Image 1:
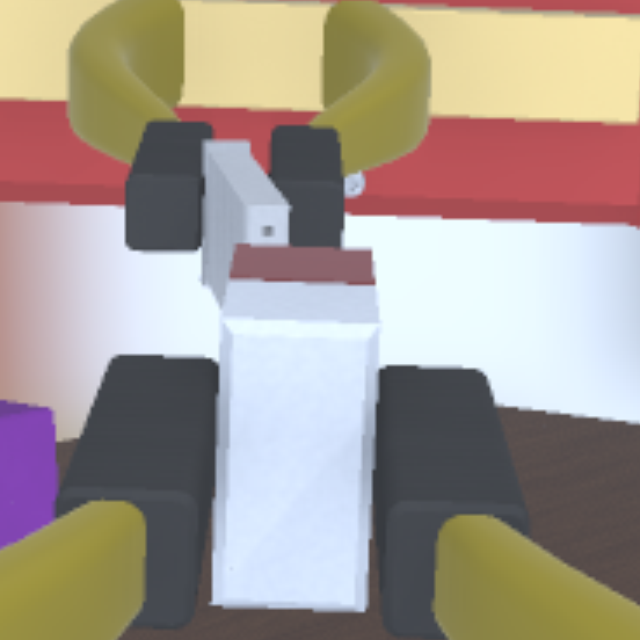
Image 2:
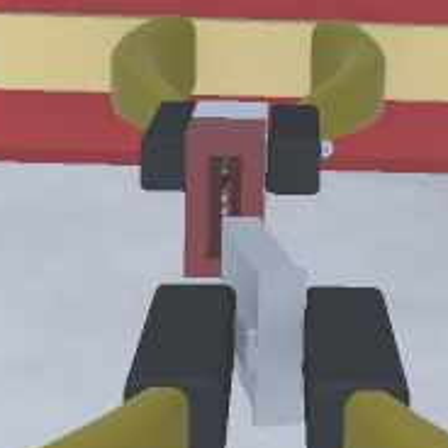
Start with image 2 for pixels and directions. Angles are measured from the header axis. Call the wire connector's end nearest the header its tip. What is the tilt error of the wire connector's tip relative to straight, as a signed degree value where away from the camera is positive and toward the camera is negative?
+4°

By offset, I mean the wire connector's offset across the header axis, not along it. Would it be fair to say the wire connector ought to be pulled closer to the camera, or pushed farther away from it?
pushed

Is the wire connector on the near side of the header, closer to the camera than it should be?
Yes

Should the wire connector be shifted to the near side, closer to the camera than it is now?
No

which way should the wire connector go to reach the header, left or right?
left

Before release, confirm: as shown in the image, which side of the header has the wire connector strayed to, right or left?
Right

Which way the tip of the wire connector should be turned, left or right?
It should be turned to the right.

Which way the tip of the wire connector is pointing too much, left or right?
It points too much to the left.

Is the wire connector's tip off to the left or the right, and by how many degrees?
The left, 12°
